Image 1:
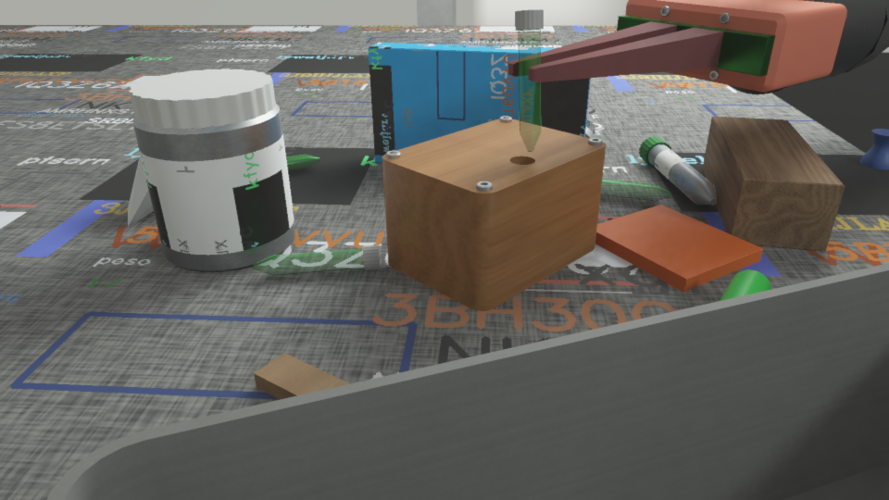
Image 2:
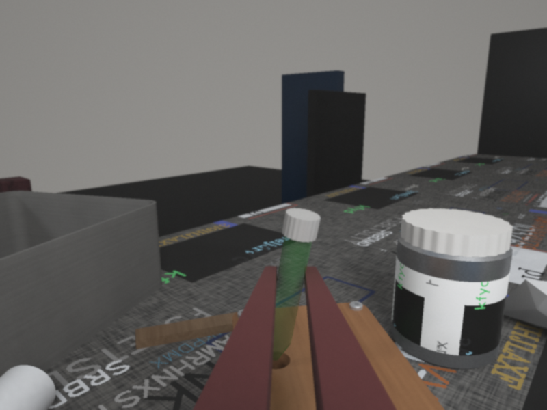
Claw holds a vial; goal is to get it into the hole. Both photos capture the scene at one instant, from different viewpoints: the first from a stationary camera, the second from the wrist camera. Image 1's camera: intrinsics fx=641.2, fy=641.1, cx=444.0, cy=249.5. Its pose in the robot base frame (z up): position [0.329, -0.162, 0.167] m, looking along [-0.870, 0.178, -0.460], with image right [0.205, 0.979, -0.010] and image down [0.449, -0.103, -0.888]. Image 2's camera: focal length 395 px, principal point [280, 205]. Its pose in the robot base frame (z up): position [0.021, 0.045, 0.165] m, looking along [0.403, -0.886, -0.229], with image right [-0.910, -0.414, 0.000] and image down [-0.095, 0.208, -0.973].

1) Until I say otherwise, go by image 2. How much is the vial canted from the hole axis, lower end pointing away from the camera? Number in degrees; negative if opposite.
4
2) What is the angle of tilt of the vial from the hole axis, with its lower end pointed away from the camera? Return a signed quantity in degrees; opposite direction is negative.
4
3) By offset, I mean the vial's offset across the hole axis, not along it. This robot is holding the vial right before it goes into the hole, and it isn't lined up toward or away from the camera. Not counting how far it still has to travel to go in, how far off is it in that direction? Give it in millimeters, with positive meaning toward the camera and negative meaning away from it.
+4.1 mm
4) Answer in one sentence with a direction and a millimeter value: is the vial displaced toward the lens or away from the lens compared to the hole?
It is displaced 4.1 mm toward the lens.
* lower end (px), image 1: [530, 151]
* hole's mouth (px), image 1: [522, 160]
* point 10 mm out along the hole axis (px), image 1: [523, 138]
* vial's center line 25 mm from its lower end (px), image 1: [529, 91]
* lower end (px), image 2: [274, 358]
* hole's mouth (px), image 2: [275, 360]
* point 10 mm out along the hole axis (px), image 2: [275, 336]
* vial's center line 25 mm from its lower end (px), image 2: [286, 299]
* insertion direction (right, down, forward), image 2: [0.00, 0.97, 0.23]
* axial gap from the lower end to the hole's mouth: 3.4 mm
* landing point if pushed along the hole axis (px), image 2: [274, 366]
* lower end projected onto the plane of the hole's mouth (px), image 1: [529, 158]
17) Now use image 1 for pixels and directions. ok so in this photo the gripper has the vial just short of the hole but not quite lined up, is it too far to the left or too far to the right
too far to the right
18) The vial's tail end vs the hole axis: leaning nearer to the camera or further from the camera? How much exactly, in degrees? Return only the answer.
10 degrees further
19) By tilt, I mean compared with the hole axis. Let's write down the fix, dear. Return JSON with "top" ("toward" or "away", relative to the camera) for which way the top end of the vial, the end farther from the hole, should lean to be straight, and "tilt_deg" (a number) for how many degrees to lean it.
{"top": "toward", "tilt_deg": 10}
